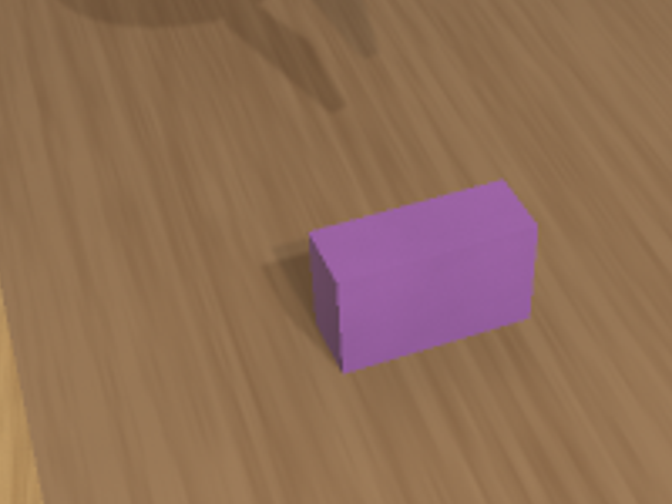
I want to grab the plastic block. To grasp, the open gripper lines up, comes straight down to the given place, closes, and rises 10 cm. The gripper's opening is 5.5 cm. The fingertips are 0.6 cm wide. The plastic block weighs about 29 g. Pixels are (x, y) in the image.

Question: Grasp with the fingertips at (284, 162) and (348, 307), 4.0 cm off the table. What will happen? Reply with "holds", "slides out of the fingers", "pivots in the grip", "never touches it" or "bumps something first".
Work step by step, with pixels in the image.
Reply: Way in: clear.
Between the pads: nothing. They close 1.0 cm short of it.
Answer: never touches it
